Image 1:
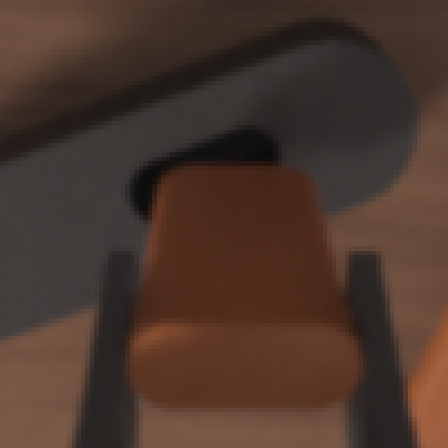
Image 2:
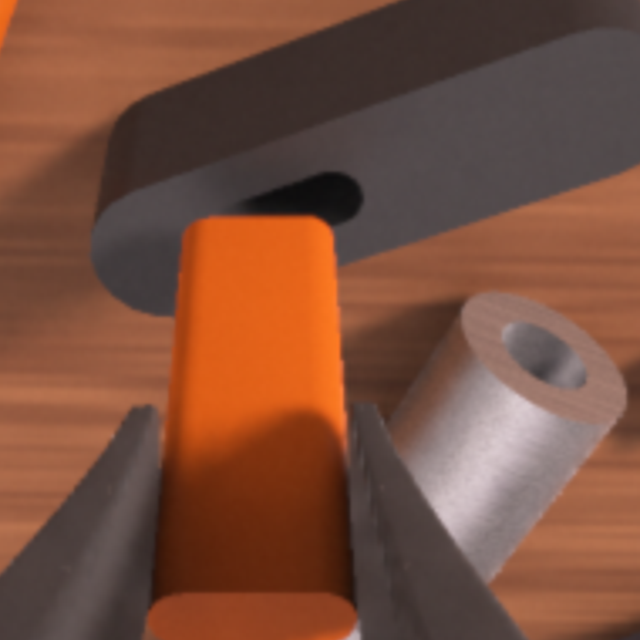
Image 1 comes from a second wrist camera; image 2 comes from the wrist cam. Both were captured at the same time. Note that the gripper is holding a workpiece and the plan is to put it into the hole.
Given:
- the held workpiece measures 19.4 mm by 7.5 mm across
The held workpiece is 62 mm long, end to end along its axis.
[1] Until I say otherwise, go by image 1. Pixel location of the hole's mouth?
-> (204, 175)

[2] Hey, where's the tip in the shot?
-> (237, 196)

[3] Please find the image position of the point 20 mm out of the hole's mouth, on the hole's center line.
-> (202, 212)

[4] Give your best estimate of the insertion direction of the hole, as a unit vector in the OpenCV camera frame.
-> [0.00, -0.24, 0.97]

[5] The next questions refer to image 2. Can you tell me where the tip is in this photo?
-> (257, 241)

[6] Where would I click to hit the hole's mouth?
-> (289, 213)

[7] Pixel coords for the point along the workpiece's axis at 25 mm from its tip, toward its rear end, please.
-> (256, 365)

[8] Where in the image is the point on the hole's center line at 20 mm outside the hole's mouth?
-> (291, 302)

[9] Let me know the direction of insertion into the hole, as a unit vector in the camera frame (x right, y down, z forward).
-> [0.01, -0.58, 0.82]

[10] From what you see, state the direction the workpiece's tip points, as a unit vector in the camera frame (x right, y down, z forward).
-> [0.01, -0.58, 0.82]

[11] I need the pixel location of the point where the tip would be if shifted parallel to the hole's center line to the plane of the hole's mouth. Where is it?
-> (258, 208)

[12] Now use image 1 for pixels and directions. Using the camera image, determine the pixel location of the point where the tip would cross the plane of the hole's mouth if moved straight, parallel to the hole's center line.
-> (237, 182)

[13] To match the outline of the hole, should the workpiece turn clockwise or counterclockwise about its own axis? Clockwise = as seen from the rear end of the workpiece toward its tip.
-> Counterclockwise

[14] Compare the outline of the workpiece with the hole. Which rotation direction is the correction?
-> Counterclockwise

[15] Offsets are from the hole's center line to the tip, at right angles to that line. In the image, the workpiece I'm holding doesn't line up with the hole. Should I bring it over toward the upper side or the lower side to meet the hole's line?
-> upper
